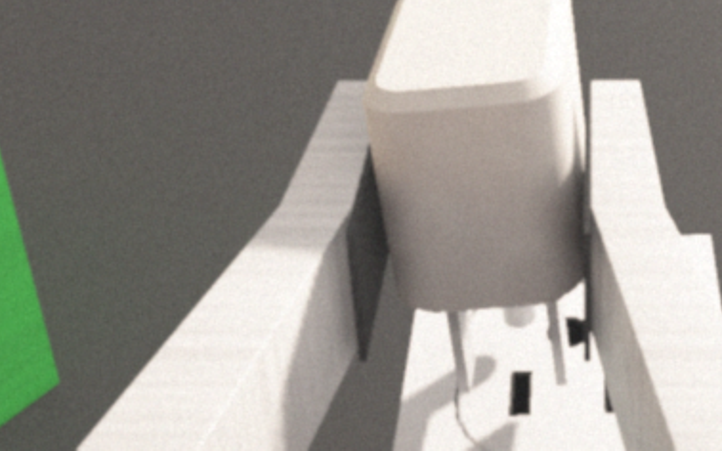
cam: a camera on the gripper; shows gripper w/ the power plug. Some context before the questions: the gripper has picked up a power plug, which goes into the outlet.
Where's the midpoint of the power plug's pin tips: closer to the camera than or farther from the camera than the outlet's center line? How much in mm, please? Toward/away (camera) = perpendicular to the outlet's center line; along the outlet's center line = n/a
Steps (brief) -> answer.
Tip at (517, 348), outlet at (567, 362)
Gap along the axis ≈ 4.3 mm
Pushed straight in, it lands at (519, 372)
Its miss has a component of 5.3 px closer to the camera
Scale that way ≈ 5.48 px/mm
Offset = 5.3 / 5.48 = 1.0 mm
Answer: 1.0 mm closer
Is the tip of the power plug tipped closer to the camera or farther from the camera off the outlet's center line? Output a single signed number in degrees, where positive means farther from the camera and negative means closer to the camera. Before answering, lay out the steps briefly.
Tip at (517, 348)
30 mm back along its center line: (490, 156)
If it were straight, that would be at (505, 166)
The difference has a component of 12.5 px farther from the camera
At about 4.75 px/mm, that's 12.5 / 4.75 = 2.6 mm
Its back end leans asin(2.6 / 30) = 5° that way, so its tip points closer to the camera
Answer: -5
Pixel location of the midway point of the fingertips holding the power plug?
(491, 140)
